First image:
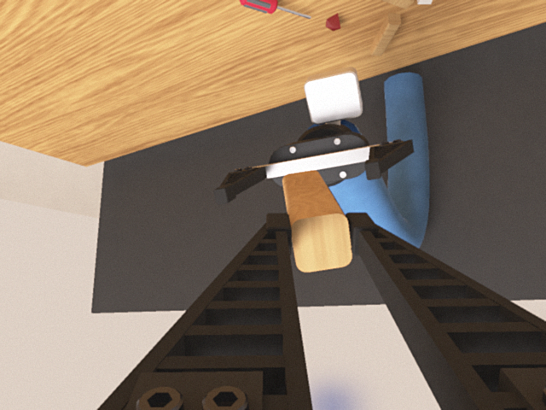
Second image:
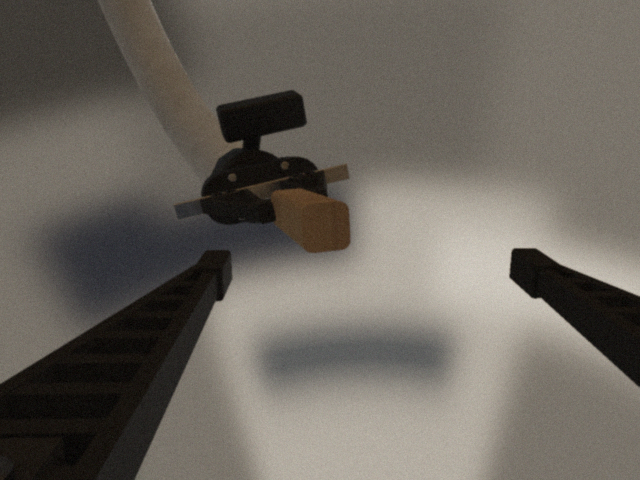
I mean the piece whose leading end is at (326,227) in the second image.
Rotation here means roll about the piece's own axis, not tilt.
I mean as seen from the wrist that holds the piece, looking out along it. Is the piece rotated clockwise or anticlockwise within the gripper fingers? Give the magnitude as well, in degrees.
anticlockwise, 9°
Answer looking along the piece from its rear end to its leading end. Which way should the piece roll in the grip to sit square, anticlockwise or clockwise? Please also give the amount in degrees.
clockwise, 9°
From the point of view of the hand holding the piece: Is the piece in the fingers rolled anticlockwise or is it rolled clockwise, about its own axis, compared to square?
anticlockwise
